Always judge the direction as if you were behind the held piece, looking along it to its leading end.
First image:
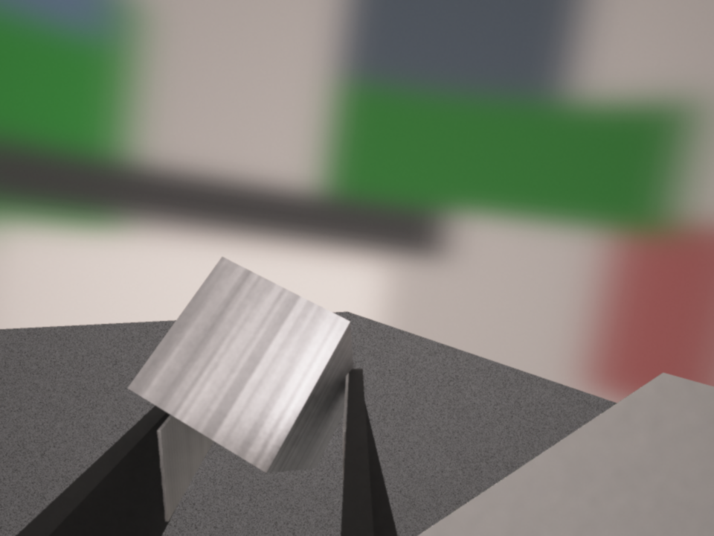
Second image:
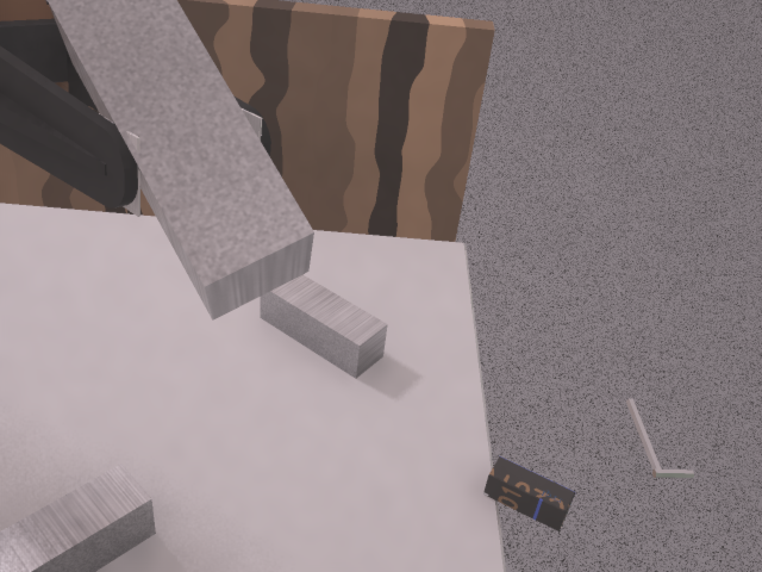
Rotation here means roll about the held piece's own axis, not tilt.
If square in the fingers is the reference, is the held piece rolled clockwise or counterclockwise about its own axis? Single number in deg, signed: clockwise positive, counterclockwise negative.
28

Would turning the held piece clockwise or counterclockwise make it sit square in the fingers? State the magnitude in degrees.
28 deg counterclockwise
